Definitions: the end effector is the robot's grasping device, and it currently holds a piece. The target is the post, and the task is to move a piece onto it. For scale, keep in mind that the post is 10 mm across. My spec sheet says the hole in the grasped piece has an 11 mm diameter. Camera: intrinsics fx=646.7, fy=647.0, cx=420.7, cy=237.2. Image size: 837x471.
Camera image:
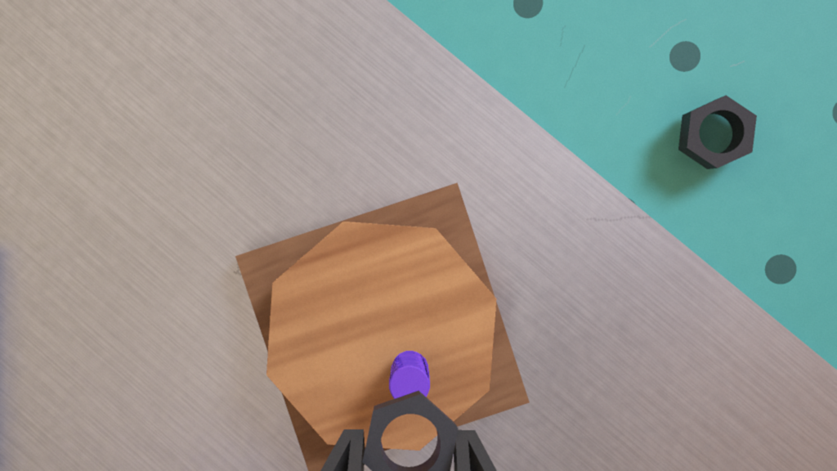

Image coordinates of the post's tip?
(409, 386)
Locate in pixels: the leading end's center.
(409, 437)
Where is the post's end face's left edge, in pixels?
(389, 385)
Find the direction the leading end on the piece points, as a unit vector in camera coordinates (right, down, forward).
[-0.05, 0.15, 0.99]
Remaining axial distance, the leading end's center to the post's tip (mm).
Unclear from nearly end-on: probably 17 to 33 mm. A side view would help.
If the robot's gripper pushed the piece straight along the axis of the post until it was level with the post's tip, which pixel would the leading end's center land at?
(409, 399)
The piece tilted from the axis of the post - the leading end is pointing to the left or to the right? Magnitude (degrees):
Left, 2°
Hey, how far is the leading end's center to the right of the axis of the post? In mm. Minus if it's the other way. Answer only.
0.1
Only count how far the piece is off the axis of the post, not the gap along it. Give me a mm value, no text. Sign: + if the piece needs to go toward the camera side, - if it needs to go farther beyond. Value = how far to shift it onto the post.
3.1
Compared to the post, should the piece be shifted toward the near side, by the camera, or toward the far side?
Toward the near side, 3.1 mm.
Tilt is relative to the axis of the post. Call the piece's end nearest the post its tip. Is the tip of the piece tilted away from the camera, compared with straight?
Yes
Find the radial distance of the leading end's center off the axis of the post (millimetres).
3.1 mm
